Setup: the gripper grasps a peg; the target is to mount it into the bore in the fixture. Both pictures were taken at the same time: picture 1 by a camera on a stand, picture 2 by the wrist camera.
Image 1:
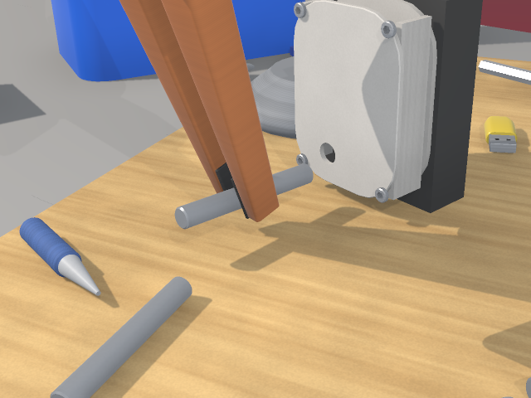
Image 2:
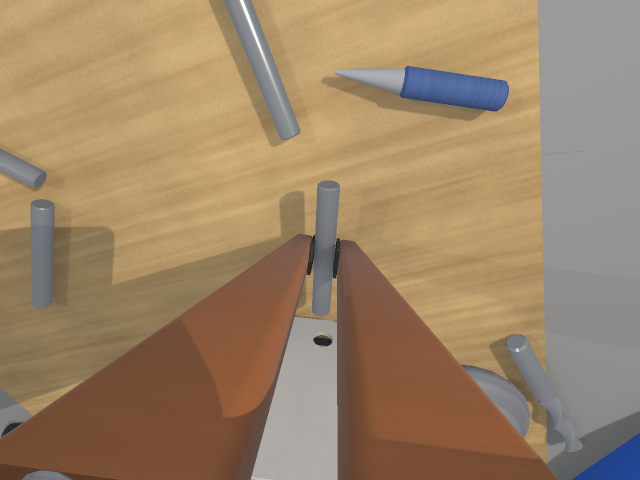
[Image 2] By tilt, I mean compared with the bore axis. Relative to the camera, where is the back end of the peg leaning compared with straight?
Toward the camera
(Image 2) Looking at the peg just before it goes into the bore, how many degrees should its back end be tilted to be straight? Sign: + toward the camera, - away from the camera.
-3°
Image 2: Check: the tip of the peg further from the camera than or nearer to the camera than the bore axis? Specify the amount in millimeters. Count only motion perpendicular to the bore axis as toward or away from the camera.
Further, 3.8 mm
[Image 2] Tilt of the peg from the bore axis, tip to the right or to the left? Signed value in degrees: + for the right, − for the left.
2
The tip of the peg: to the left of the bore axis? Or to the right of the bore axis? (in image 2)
Left
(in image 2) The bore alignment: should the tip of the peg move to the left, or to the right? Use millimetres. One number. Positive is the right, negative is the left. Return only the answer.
2.7
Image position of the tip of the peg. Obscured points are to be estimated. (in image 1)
(306, 173)
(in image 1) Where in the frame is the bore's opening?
(327, 153)
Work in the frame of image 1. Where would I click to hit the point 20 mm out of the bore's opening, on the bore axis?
(291, 166)
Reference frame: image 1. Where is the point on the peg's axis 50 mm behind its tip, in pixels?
(210, 207)
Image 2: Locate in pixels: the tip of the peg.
(320, 310)
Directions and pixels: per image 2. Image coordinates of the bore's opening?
(322, 339)
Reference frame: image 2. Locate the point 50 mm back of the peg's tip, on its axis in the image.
(326, 217)
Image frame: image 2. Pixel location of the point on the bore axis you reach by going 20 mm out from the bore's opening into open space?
(327, 307)
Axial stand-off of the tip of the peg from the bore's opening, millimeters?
14.1 mm
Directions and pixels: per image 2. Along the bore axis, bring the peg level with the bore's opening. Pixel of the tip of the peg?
(318, 332)
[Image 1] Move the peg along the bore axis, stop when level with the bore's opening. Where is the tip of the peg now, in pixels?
(331, 163)
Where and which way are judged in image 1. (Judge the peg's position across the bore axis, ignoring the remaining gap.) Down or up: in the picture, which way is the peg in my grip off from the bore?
down
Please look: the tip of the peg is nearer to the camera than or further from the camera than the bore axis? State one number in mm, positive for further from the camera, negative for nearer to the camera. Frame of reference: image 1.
-0.2
